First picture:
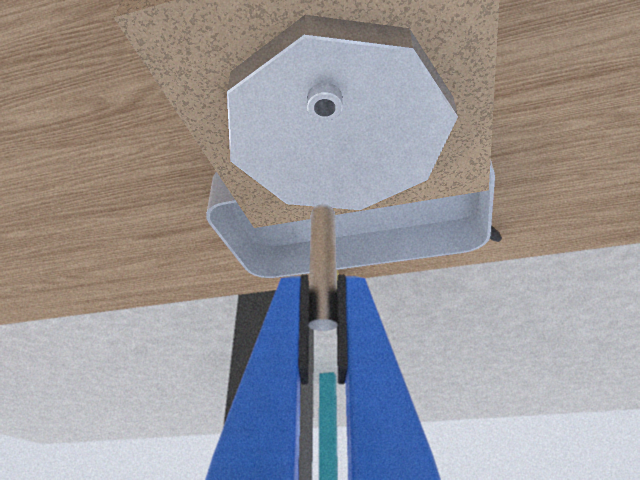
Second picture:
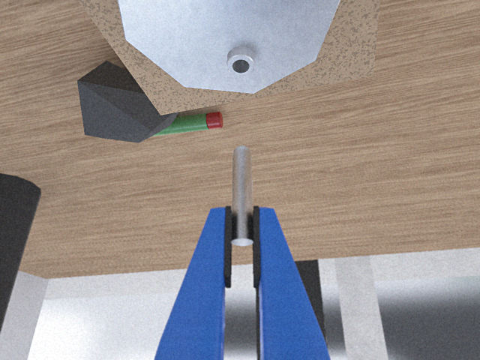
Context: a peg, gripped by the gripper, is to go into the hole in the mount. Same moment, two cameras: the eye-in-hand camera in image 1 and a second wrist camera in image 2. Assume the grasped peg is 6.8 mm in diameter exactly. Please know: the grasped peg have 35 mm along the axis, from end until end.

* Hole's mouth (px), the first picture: (324, 107)
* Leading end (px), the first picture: (323, 206)
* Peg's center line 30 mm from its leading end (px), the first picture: (323, 304)
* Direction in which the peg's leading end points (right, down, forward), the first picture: [0.00, -0.84, 0.55]
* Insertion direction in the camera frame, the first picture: [0.00, -0.84, 0.55]
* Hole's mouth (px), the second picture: (240, 66)
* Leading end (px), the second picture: (242, 147)
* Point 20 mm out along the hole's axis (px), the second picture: (240, 103)
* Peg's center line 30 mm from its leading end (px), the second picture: (242, 225)
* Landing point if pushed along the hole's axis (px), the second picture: (242, 66)
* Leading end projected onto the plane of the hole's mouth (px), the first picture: (323, 108)
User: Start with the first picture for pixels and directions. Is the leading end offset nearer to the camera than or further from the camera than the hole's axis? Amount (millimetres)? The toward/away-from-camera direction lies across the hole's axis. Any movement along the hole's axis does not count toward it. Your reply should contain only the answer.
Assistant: 0 mm
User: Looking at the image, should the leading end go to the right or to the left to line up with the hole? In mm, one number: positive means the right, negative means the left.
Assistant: 1
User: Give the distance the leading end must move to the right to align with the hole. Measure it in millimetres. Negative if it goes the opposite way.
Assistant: 1
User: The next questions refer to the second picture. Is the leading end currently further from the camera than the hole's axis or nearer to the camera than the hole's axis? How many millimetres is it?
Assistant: 0 mm
